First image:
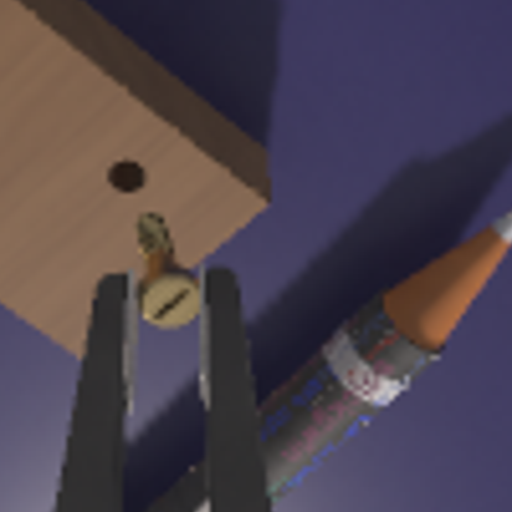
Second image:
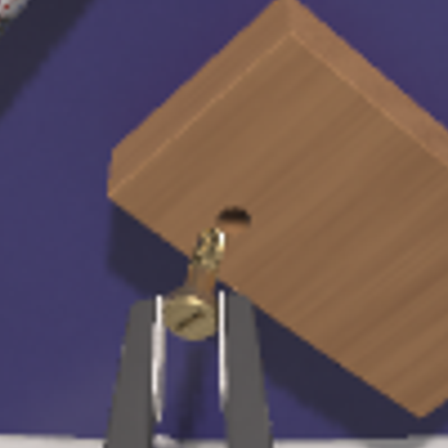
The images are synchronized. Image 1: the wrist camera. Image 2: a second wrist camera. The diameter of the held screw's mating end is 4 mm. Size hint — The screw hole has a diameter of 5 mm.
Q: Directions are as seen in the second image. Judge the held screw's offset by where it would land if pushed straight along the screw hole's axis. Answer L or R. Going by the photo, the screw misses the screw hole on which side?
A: L
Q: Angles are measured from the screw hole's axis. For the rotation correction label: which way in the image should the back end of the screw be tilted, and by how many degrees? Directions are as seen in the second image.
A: Right, 10°
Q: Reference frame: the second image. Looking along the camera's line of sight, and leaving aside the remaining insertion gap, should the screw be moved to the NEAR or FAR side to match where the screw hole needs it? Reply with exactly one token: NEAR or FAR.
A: FAR
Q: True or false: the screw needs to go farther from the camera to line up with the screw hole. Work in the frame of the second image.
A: True
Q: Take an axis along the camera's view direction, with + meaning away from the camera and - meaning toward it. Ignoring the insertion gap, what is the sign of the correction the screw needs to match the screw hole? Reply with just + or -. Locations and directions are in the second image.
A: +
